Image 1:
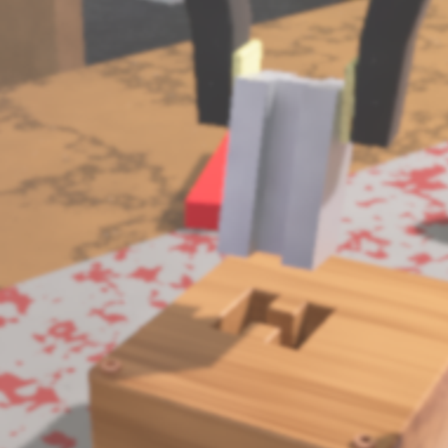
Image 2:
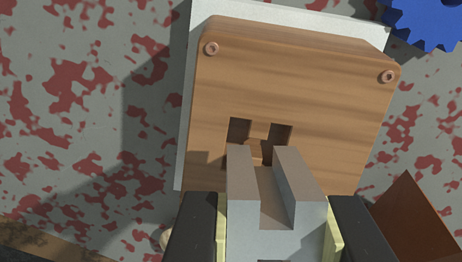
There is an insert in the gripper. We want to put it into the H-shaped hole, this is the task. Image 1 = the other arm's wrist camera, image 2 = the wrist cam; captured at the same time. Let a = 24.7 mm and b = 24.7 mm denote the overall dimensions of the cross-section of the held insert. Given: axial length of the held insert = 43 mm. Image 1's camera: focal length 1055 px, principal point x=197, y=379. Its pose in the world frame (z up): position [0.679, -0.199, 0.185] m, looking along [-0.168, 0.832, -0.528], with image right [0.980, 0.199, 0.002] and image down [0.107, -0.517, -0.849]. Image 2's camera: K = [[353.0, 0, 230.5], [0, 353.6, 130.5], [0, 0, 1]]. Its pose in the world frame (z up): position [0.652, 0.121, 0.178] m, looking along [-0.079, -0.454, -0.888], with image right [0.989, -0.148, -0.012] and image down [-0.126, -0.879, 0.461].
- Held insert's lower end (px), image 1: x=278, y=251
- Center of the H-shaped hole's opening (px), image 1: x=273, y=317
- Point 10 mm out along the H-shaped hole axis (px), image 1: x=274, y=283
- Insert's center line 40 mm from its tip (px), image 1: x=298, y=90
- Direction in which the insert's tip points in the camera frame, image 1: [-0.09, 0.92, 0.37]
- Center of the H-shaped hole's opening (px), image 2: x=255, y=148
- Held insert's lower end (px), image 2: x=259, y=177
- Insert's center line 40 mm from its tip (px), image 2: x=273, y=239
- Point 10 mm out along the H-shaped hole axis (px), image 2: x=256, y=161
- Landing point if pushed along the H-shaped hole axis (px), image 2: x=256, y=150
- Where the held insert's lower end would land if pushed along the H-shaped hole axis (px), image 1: x=275, y=318
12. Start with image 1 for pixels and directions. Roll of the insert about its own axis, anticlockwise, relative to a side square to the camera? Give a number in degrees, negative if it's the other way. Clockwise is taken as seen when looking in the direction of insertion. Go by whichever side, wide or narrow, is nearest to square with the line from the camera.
-15.3
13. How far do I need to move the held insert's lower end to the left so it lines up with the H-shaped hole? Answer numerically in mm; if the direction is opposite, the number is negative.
0.5
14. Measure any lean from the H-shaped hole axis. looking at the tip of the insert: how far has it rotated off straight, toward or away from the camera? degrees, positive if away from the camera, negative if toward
-10.5°
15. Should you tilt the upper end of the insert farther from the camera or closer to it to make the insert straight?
closer
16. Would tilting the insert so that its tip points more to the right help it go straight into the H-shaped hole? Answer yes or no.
yes
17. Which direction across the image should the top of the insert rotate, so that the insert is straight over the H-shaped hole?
Left
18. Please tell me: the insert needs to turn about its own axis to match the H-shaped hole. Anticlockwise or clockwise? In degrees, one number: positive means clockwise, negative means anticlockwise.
7.3
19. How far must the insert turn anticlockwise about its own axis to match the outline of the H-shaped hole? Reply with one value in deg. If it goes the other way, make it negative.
-7.3
